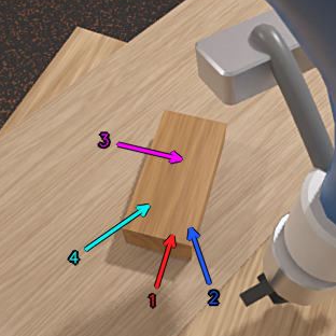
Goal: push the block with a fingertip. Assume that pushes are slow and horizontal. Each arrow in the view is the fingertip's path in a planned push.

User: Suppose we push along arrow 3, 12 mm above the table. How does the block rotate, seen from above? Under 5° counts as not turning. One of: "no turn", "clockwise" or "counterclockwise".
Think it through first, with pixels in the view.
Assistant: The push goes from [118, 144] to [180, 159].
In the view, it goes mostly right.
The center of mass is at [177, 181].
The push's line passes above the center of mass.
Pushing right, above the center of mass, turns it clockwise.
Answer: clockwise
